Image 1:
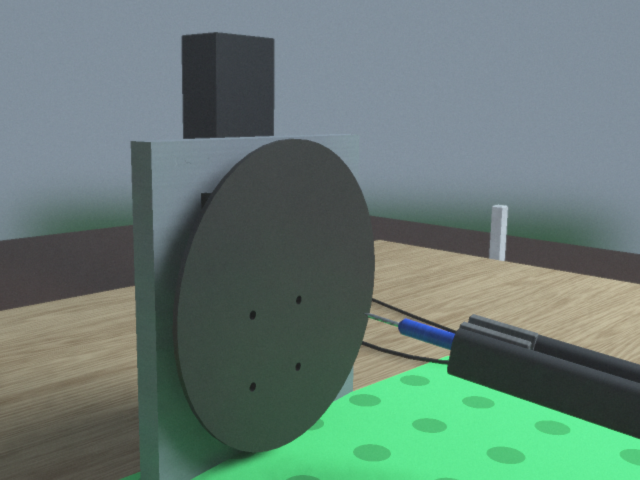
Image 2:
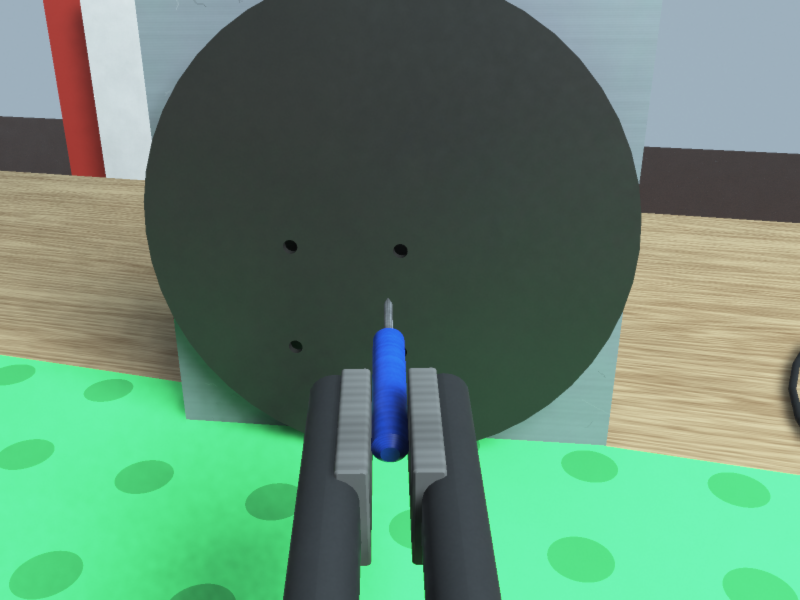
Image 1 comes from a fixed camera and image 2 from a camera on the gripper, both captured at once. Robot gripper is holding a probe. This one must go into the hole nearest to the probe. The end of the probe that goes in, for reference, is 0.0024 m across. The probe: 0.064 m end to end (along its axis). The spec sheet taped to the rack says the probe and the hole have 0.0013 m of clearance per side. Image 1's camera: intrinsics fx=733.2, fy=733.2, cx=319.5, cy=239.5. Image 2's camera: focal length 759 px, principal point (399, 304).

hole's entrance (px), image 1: (298, 300)
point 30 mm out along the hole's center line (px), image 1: (345, 309)
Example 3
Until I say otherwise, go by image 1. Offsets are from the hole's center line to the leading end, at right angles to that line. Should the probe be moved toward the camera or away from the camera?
toward the camera
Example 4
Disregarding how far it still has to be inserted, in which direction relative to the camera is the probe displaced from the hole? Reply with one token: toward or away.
away
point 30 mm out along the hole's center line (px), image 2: (389, 283)
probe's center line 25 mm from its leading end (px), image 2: (388, 348)
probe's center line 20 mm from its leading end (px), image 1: (400, 325)
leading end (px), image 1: (363, 313)
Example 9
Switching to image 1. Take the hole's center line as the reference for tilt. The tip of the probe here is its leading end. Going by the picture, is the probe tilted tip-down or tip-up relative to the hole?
tip-up
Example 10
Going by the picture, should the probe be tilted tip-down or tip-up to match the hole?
tip-down
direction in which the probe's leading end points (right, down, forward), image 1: [-0.87, -0.24, 0.43]
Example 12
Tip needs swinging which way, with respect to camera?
Away from the camera.
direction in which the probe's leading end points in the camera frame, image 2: [-0.02, -0.52, 0.86]
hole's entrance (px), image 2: (400, 251)
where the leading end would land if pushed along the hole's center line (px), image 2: (403, 252)
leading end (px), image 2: (387, 298)
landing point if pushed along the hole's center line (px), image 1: (299, 300)
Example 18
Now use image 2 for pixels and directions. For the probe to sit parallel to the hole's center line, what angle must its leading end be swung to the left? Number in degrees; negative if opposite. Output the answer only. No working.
-10
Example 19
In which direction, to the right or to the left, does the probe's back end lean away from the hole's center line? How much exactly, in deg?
10° right
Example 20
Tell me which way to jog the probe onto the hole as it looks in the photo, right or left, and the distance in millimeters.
Left, 1.0 millimeters
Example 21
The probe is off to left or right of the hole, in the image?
Right
